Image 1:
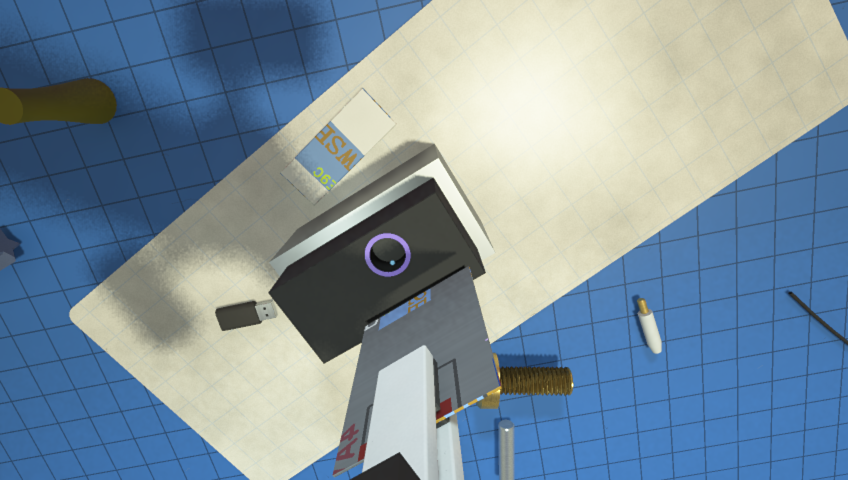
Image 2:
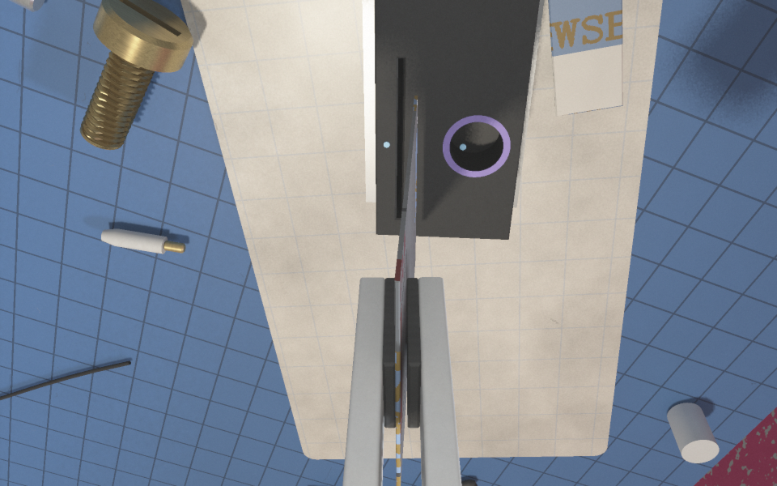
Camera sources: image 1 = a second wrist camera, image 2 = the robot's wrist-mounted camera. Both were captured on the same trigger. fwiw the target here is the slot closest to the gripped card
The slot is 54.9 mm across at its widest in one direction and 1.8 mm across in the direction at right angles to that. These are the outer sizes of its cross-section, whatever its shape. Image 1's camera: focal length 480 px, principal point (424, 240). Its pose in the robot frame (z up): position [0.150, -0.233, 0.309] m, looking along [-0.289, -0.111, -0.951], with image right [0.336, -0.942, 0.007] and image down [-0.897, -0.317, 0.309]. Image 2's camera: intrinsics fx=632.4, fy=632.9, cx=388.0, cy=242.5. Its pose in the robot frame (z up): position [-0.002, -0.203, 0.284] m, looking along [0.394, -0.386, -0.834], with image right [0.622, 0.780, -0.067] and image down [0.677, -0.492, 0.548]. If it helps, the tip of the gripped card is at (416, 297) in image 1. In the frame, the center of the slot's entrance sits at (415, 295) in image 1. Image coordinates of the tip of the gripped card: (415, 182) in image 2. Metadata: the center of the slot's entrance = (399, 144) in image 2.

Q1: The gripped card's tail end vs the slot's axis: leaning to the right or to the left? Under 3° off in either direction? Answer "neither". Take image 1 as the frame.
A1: neither
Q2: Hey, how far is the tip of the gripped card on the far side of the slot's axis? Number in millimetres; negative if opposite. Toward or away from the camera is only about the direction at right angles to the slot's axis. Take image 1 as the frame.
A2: -7
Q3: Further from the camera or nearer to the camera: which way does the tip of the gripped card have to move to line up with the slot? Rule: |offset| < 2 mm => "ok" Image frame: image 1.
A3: Further
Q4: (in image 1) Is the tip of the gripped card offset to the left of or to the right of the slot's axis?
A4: Right
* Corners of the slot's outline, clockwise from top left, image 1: (367, 320), (462, 266), (464, 269), (369, 323)
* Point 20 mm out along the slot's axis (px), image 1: (414, 314)
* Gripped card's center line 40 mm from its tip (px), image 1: (415, 345)
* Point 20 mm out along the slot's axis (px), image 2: (396, 173)
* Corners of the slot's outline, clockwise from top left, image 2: (398, 60), (404, 60), (401, 217), (396, 217)
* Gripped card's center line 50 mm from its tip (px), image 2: (407, 282)
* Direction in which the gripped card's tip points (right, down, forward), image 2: [0.07, -0.55, 0.83]
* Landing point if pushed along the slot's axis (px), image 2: (416, 157)
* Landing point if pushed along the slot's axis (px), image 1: (416, 282)
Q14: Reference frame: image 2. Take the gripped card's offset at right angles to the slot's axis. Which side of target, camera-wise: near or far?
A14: Far.
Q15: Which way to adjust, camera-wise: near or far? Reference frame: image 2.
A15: Near.
